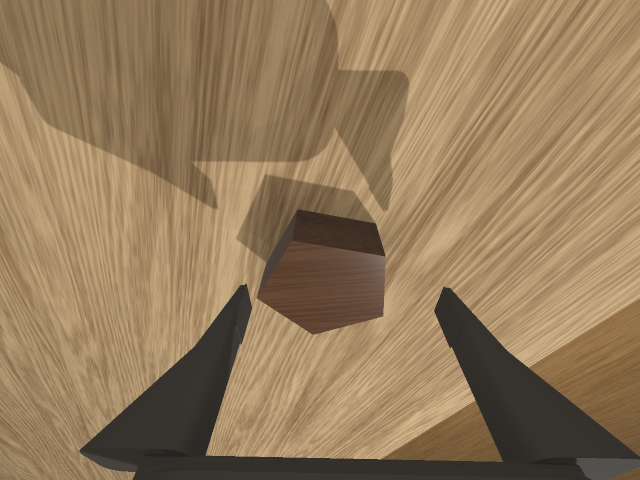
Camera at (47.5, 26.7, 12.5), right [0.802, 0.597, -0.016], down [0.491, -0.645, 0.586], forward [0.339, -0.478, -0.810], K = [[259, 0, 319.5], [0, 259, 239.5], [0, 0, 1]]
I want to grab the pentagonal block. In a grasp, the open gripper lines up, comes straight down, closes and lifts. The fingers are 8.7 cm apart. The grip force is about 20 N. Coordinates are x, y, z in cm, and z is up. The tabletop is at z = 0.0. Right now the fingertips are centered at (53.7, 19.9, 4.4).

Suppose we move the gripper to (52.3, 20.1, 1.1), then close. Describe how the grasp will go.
It's held firmly, and lifts cleanly.

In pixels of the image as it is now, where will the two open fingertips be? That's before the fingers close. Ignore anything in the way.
(241, 236) and (401, 238)
